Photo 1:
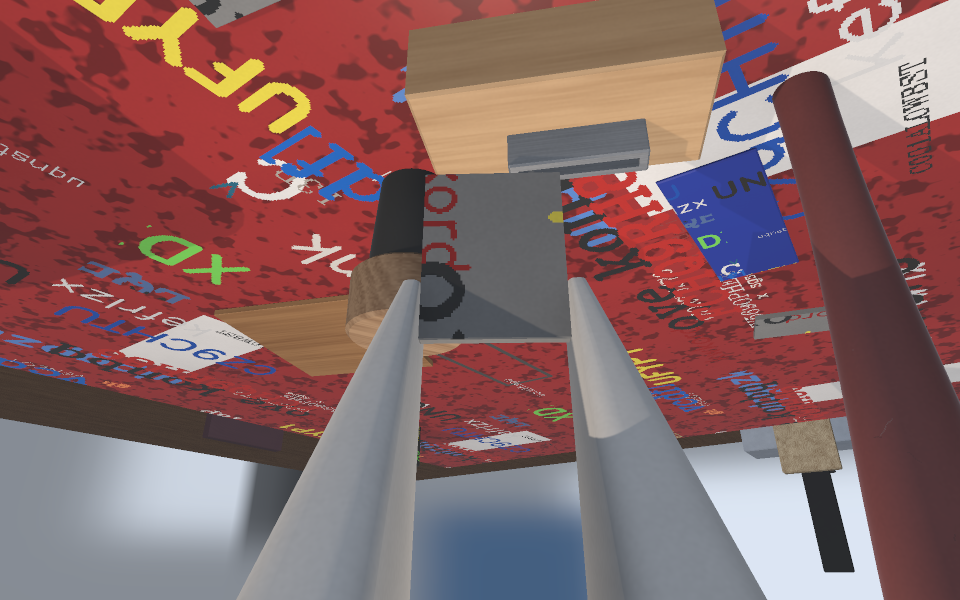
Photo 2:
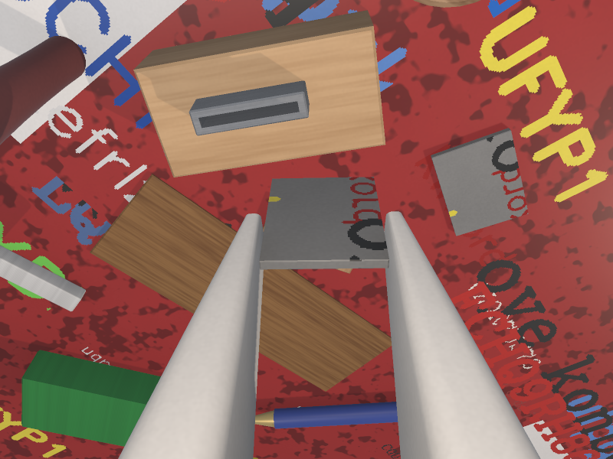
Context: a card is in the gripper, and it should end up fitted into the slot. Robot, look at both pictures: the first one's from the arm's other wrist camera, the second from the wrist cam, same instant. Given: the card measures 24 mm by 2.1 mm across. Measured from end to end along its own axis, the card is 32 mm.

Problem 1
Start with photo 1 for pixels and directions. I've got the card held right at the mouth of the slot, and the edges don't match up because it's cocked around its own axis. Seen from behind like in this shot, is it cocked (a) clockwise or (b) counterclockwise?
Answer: a
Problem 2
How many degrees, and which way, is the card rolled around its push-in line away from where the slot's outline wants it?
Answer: 9° clockwise.
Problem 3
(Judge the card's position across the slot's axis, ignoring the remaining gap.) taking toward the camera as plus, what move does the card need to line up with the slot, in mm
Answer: -14.2 mm
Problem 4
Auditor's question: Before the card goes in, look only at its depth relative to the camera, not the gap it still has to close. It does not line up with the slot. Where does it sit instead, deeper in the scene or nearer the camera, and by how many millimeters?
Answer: Nearer the camera, 14.2 mm
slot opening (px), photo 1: (578, 169)
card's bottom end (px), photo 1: (492, 176)
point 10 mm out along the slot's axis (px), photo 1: (581, 209)
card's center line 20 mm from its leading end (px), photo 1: (493, 273)
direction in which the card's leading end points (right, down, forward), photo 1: [0.00, -0.90, 0.43]
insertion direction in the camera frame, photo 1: [0.00, -0.90, 0.43]
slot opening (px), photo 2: (248, 114)
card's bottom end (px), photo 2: (322, 181)
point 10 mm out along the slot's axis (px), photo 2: (243, 131)
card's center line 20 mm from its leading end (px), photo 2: (323, 228)
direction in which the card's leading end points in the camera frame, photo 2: [0.02, -0.57, 0.82]
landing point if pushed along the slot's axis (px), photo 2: (322, 160)
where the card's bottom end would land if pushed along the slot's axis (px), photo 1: (491, 129)
